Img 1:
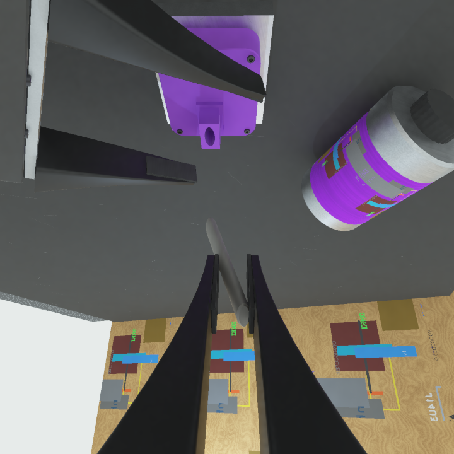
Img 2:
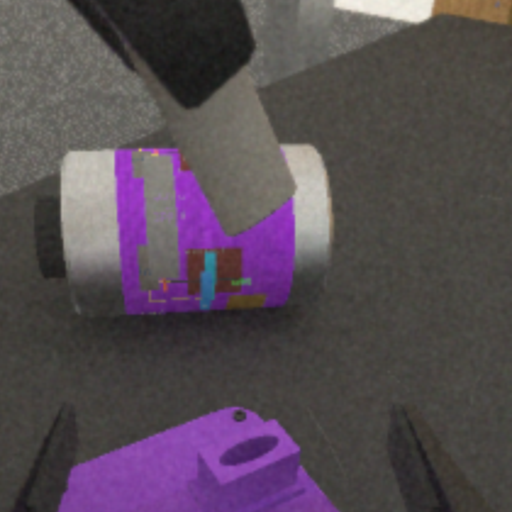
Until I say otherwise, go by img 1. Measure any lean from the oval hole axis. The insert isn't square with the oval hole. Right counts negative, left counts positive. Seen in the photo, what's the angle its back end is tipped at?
-15°
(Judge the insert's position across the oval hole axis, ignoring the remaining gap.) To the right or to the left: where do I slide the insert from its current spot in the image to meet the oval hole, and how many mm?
To the left, 2.8 mm
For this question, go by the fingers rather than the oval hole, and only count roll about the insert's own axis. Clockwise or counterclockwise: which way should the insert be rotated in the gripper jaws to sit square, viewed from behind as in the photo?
Clockwise
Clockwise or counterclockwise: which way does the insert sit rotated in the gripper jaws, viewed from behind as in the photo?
Counterclockwise
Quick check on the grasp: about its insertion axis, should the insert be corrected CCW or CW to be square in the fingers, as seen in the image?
CW
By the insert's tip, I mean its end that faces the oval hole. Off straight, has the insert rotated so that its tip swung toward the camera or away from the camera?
Away from the camera
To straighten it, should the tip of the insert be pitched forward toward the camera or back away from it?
The tip should be pitched forward toward the camera.
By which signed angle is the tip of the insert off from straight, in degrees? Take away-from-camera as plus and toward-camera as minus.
+24°
